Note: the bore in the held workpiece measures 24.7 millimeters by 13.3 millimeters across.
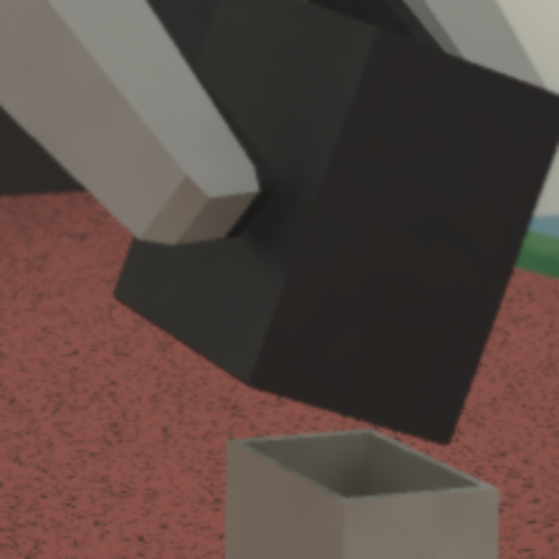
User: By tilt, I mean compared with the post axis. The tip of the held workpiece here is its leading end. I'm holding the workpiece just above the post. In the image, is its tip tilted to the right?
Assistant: No
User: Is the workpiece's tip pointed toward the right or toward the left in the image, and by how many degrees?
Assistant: Toward the left, 19°
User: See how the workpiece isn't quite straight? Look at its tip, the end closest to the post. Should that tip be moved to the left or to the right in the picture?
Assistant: Right
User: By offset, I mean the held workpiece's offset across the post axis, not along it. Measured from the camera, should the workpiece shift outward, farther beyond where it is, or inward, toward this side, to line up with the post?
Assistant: Outward
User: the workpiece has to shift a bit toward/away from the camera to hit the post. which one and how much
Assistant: away, 3.3 mm
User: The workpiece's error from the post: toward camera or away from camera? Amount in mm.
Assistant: Toward camera, 3.3 mm.
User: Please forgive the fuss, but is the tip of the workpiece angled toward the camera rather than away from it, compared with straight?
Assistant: Yes
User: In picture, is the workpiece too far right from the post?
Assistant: No
